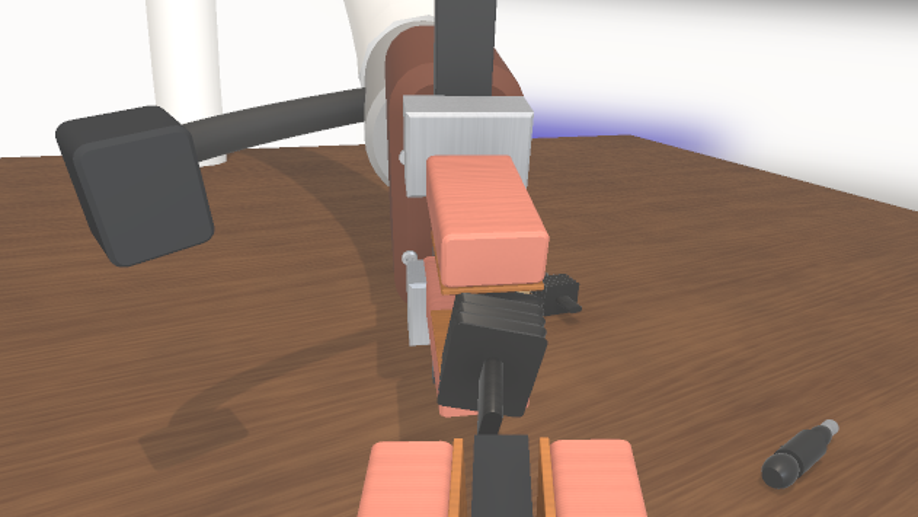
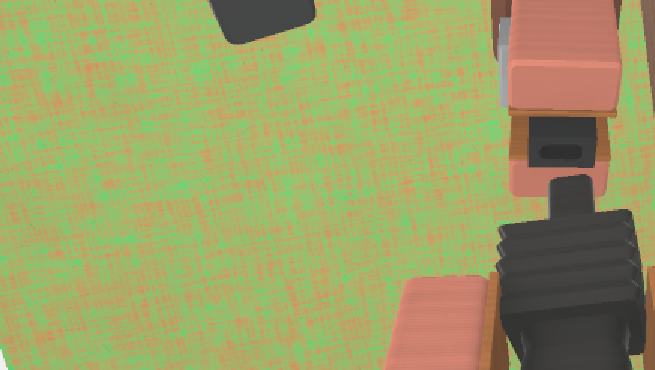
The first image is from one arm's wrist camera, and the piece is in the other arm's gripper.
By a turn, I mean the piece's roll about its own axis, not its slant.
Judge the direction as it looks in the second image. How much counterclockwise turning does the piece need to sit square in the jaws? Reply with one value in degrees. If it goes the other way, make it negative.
-9
